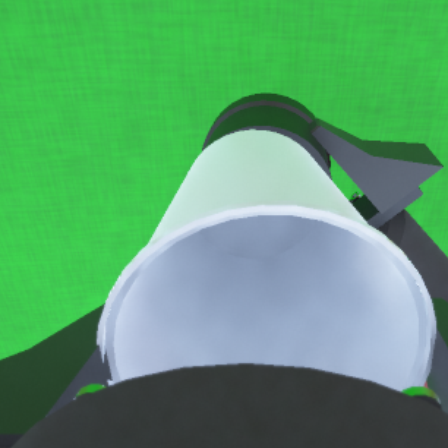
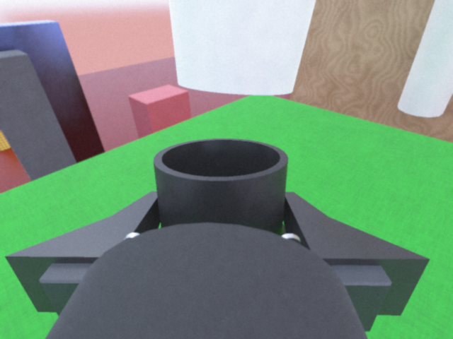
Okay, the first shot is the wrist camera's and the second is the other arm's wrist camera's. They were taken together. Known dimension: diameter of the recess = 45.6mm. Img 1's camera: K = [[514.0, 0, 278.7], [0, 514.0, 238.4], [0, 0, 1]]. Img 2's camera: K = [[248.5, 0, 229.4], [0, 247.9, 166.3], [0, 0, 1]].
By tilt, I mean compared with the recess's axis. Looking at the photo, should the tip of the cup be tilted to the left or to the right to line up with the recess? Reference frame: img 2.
To the right.
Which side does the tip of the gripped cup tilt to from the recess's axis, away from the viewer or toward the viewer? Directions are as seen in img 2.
away
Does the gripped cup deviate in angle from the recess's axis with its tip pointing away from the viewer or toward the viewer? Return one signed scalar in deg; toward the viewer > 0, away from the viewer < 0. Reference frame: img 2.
-4
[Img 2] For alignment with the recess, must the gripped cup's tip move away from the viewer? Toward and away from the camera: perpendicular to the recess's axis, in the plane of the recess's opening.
no
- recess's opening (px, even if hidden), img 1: (262,196)
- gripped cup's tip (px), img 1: (255,198)
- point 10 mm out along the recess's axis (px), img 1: (261,207)
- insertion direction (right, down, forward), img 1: [0.01, -0.45, 0.89]
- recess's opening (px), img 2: (221,154)
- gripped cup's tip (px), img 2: (235,86)
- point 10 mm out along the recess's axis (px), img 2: (220,129)
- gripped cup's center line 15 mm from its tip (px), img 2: (238,42)
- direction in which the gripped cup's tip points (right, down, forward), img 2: [-0.06, 0.91, 0.41]
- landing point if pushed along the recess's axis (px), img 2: (235,148)
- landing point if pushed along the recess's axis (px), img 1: (259,171)
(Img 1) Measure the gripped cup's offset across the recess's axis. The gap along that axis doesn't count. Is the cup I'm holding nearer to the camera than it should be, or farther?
It's nearer than it should be.
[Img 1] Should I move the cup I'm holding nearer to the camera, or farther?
I should move it farther.
